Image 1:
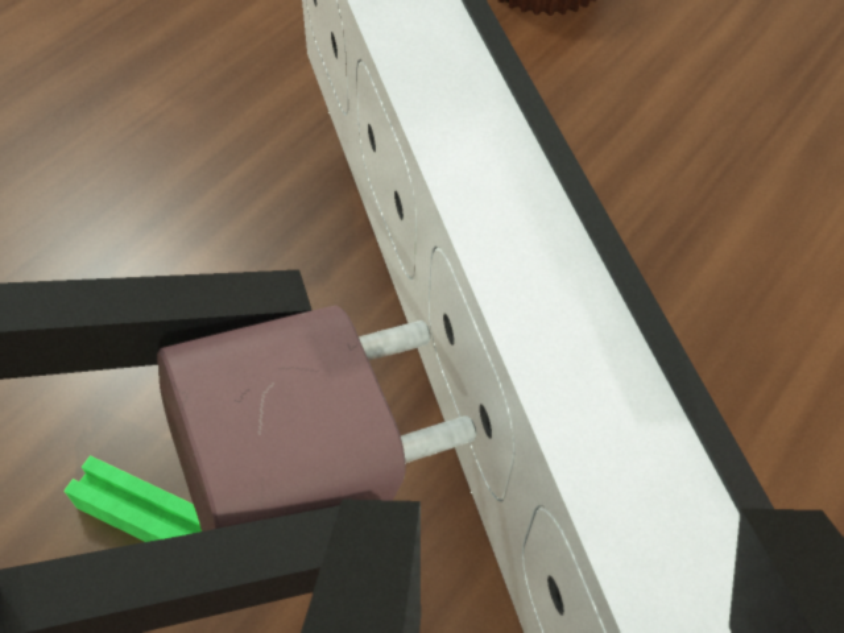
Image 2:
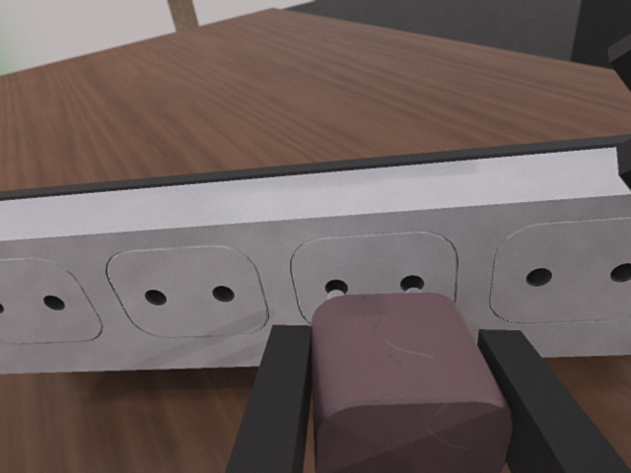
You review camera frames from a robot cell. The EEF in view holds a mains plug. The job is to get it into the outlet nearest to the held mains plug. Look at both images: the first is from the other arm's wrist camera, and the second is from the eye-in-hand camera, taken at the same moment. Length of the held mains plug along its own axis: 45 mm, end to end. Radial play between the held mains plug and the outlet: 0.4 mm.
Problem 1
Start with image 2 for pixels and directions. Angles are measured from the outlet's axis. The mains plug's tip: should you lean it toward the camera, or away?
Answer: toward
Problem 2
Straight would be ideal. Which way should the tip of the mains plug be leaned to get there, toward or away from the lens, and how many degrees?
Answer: Toward the lens, 9.0°
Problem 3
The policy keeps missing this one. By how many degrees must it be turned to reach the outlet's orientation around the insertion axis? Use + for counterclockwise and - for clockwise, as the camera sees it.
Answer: 6.4°
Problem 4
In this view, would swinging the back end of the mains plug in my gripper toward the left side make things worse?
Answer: No
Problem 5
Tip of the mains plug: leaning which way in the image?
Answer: Left
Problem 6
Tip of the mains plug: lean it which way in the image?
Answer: Right
